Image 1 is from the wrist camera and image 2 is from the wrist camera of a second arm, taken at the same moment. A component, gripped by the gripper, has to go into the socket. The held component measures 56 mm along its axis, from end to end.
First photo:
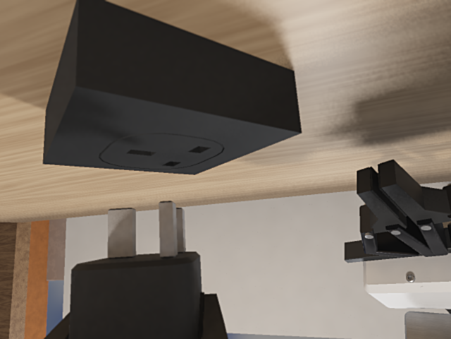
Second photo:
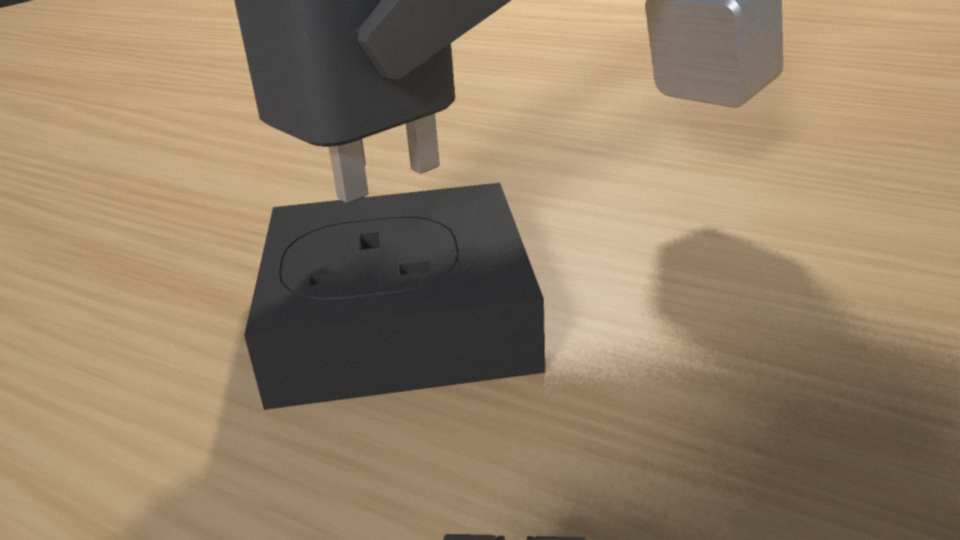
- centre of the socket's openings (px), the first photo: (161, 154)
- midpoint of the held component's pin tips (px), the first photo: (144, 207)
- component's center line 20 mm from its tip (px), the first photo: (145, 270)
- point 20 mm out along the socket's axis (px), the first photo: (162, 210)
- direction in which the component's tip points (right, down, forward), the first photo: [-0.06, -0.98, 0.20]
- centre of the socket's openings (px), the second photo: (369, 254)
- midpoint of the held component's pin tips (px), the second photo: (368, 172)
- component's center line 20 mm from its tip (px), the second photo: (356, 95)
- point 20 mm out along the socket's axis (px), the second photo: (358, 183)
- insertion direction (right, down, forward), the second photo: [0.05, 0.86, 0.51]
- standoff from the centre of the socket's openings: 19.3 mm
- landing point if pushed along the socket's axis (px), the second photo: (377, 239)
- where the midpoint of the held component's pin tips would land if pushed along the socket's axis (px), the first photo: (144, 151)

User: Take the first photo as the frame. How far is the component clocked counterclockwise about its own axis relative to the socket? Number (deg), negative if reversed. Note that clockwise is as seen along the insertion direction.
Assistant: 35.0

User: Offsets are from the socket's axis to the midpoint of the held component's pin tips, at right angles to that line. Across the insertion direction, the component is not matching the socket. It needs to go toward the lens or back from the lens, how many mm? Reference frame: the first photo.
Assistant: Back from the lens, 4.9 mm.

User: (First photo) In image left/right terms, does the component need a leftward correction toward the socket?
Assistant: No
